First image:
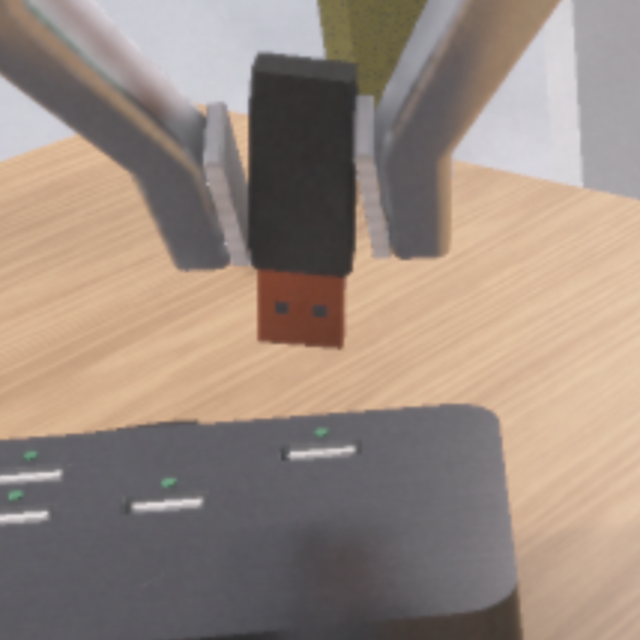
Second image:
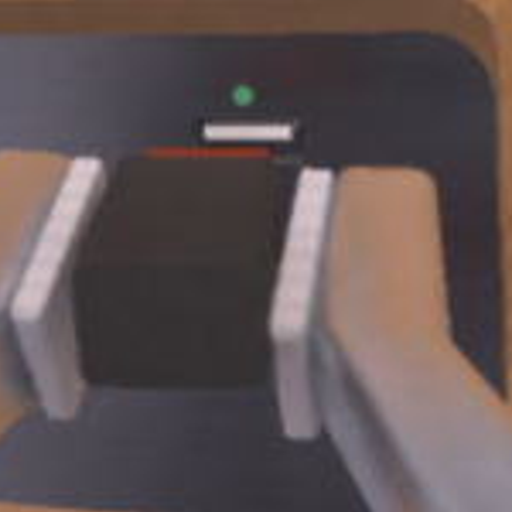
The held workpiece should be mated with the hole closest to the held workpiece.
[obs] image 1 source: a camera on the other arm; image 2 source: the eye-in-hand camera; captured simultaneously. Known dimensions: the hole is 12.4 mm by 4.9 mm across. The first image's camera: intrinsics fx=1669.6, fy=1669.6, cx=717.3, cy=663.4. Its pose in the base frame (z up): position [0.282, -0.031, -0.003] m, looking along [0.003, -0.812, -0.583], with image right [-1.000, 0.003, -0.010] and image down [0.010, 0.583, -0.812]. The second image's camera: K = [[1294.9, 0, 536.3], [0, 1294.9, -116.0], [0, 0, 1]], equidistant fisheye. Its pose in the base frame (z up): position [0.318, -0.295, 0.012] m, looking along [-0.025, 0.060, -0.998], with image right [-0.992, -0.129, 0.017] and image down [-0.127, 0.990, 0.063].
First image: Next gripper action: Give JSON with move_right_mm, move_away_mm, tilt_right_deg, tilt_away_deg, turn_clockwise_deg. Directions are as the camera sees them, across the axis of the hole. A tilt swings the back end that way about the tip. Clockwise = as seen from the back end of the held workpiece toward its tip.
{"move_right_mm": 0.1, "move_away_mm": -1.7, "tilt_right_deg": -9, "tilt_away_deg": 1, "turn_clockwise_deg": -2}
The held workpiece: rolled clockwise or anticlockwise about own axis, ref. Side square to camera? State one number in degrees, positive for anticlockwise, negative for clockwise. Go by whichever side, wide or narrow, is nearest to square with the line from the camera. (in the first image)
-4
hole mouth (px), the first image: (320, 450)
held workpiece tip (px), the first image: (301, 340)
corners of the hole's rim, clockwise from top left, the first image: (279, 445), (362, 438), (362, 454), (277, 461)
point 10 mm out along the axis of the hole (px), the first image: (310, 389)
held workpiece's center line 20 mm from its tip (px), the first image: (303, 206)
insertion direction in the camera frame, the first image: [0.01, 0.81, 0.58]
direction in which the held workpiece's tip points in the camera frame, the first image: [-0.15, 0.82, 0.56]
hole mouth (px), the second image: (246, 142)
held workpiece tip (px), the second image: (207, 171)
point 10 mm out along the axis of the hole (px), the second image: (227, 167)
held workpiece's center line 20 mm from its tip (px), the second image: (191, 238)
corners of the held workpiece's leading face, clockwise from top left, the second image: (144, 148), (269, 148), (270, 193), (147, 193)
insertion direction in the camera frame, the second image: [-0.02, -0.06, 1.00]
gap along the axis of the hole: 17 mm
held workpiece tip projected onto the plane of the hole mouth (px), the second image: (243, 127)
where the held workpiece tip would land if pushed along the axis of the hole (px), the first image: (319, 445)
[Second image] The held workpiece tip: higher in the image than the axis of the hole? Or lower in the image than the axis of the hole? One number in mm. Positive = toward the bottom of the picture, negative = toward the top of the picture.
-2
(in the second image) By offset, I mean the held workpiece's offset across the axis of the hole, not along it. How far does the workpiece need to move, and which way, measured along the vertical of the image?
2 mm toward the bottom
